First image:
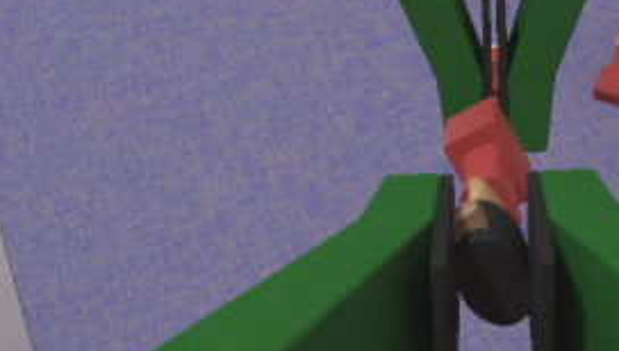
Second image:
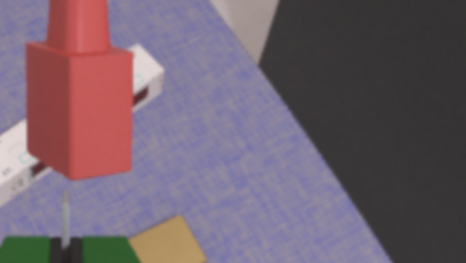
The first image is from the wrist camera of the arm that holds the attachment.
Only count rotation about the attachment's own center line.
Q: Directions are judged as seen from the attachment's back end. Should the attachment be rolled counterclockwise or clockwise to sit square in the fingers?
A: Clockwise
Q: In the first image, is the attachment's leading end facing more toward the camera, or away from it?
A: Away
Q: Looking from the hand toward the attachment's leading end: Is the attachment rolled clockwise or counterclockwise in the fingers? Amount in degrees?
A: 27 deg counterclockwise
